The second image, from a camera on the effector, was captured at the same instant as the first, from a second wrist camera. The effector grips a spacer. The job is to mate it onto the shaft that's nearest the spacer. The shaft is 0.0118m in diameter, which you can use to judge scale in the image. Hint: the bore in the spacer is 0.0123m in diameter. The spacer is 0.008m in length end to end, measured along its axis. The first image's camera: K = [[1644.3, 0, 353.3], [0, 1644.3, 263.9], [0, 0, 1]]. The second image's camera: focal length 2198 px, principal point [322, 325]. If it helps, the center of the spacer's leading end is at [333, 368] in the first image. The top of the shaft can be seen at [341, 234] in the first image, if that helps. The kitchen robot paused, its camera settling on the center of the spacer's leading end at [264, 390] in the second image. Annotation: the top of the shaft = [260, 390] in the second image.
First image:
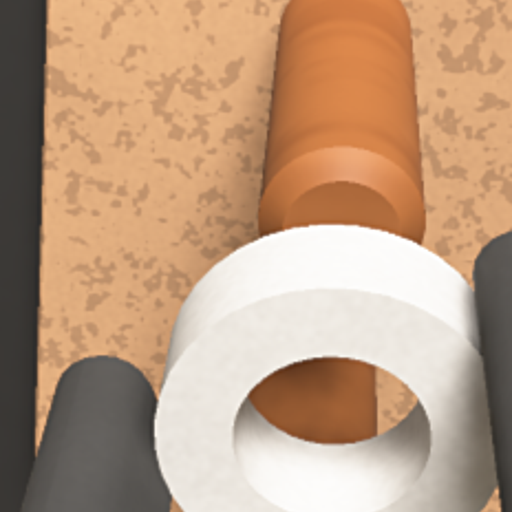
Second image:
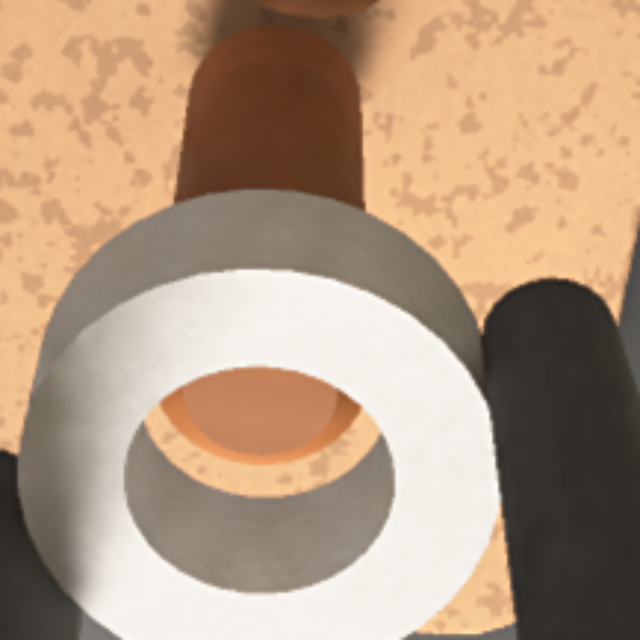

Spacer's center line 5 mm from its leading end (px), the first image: [332, 412]
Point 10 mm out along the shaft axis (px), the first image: [340, 309]
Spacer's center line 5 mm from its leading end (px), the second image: [261, 446]
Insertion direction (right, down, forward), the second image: [0.00, -0.49, 0.87]
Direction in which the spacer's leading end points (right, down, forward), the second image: [0.00, -0.49, 0.87]
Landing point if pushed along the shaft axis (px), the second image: [268, 302]
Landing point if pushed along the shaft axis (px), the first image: [335, 300]

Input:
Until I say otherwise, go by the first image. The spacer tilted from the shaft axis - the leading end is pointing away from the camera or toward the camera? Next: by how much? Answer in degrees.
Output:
0.0°

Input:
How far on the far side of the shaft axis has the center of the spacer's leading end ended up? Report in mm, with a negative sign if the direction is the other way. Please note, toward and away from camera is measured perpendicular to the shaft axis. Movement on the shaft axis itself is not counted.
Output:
5.3

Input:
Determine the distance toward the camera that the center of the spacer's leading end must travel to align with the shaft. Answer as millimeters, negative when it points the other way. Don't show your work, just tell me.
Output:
5.3
